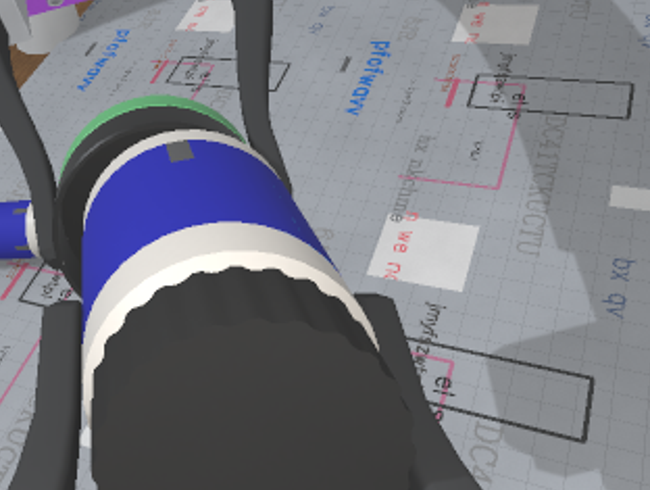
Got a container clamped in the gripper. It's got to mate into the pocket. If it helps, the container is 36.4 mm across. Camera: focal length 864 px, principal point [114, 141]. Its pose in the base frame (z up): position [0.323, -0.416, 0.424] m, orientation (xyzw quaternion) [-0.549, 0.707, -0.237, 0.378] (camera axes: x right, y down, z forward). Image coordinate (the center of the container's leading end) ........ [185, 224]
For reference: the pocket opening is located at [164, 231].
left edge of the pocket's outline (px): [60, 250]
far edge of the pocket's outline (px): [182, 326]
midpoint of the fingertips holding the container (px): [215, 310]
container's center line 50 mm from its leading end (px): [232, 387]
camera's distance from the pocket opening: 17.1 cm
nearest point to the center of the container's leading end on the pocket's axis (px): [169, 264]
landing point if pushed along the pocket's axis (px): [179, 195]

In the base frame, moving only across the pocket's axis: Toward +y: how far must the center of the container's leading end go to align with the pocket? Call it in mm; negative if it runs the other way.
4.8

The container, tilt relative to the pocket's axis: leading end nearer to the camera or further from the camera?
nearer

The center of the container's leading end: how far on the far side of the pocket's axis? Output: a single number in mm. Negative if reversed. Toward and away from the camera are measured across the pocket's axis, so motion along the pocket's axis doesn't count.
-6.9

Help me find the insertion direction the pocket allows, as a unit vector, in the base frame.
[0.93, 0.00, -0.37]

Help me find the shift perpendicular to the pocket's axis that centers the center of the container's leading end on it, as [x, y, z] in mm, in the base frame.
[-2.4, 4.8, -5.9]

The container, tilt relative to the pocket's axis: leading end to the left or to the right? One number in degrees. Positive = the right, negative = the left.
-1
